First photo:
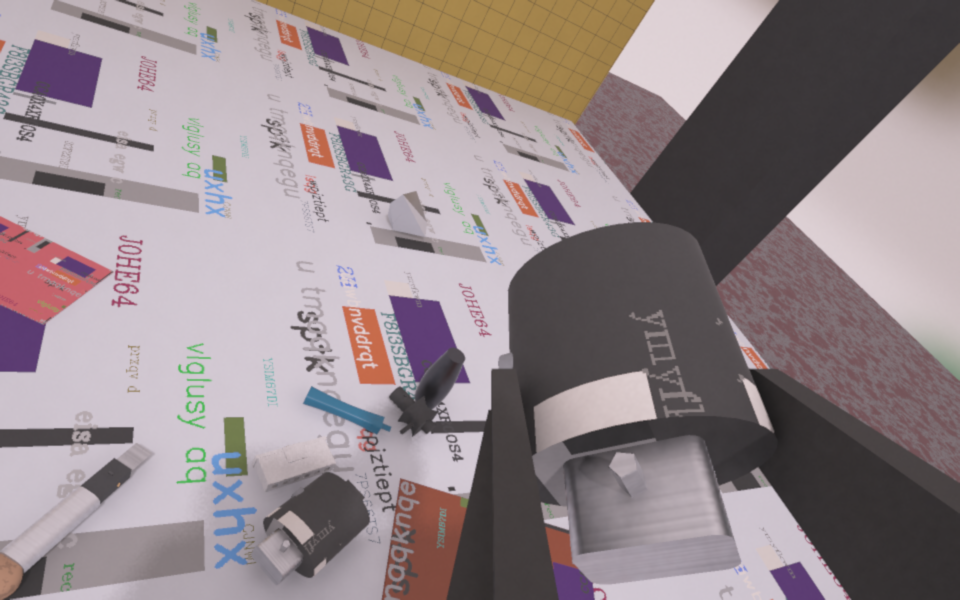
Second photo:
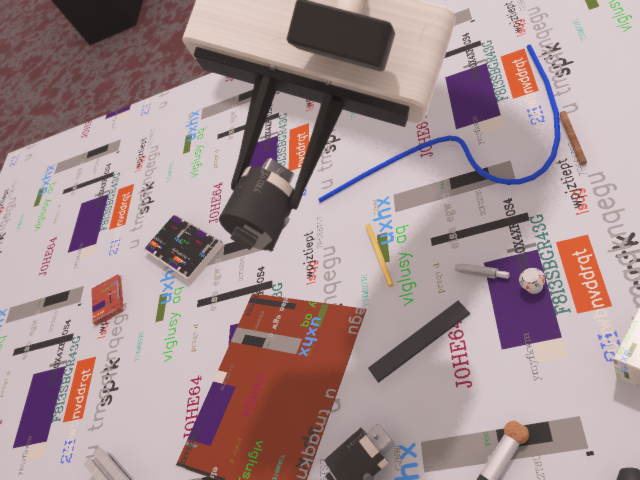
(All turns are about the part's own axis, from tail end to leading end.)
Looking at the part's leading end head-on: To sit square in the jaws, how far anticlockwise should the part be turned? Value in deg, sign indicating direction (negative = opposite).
25
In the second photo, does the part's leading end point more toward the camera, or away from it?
Toward
